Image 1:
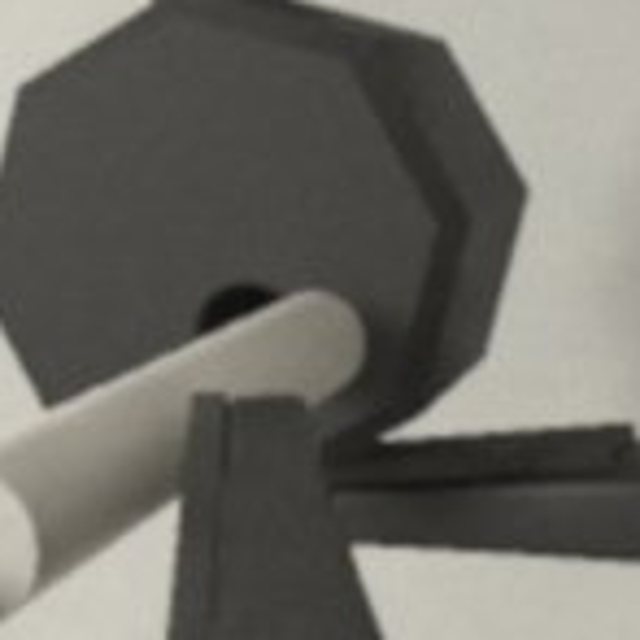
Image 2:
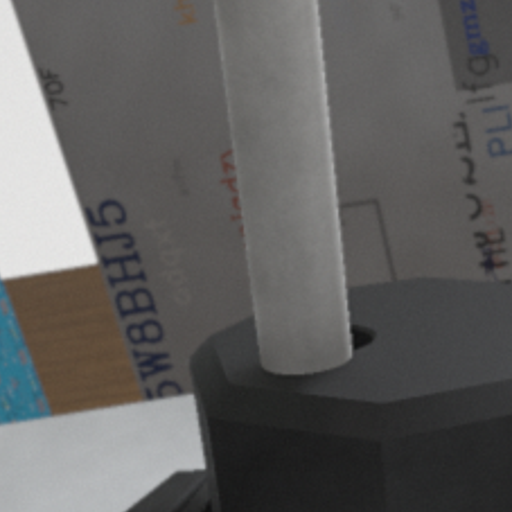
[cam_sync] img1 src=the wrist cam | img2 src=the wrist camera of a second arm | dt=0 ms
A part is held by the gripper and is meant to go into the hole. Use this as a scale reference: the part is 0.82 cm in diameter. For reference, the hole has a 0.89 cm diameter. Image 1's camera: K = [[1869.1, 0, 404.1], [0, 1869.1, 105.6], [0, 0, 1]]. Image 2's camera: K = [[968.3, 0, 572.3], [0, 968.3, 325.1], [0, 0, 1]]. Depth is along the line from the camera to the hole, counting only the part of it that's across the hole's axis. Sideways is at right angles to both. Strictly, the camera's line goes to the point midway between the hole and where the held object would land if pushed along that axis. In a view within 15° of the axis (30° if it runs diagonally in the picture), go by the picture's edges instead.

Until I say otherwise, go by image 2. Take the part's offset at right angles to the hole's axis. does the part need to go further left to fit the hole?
no

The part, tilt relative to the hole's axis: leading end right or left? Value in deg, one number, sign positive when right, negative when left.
0.0

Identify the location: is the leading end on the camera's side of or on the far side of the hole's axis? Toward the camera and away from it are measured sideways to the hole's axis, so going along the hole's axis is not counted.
camera's side

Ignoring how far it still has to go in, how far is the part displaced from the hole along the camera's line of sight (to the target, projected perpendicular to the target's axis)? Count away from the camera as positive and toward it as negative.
-5.5 mm

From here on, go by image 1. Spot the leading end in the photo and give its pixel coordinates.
(315, 342)

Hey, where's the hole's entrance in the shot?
(248, 339)

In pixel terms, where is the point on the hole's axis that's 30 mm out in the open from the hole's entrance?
(112, 407)

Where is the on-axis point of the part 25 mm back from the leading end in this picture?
(218, 398)

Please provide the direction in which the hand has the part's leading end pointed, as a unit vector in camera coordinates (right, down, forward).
[0.22, -0.03, 0.97]

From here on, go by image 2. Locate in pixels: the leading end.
(307, 358)

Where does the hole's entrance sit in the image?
(327, 339)

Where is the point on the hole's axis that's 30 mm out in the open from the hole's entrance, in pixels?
(293, 21)

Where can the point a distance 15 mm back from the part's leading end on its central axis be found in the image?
(288, 199)

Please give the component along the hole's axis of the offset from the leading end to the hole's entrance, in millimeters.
0.2

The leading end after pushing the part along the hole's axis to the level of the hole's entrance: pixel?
(307, 359)

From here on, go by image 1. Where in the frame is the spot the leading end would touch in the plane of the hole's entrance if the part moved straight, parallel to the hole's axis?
(316, 341)
